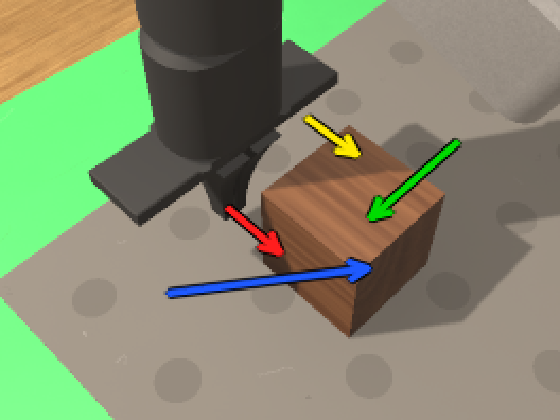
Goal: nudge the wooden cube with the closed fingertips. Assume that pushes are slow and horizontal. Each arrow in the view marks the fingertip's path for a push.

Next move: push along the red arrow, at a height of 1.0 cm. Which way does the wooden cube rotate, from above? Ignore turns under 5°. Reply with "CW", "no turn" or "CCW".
CCW
